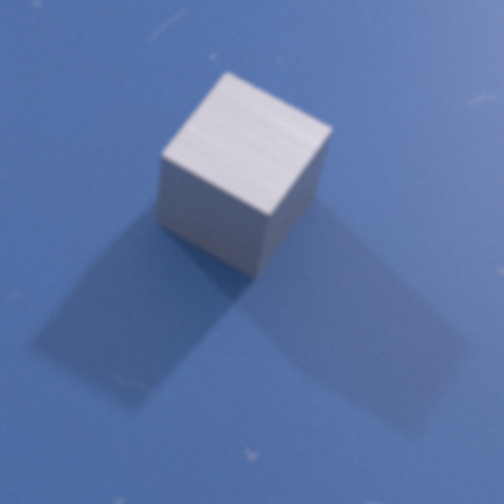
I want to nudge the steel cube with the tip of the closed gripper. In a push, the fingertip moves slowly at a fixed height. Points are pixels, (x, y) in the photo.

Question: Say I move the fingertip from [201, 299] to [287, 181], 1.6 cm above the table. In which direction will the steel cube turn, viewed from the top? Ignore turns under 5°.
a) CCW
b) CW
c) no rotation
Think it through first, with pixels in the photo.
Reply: In the photo, it goes mostly up.
The center of mass is at [241, 176]. Projected to the push's height, it's at [244, 159].
The push's line passes right of the center of mass.
Pushing up, right of the center of mass, turns it counterclockwise.
Answer: a
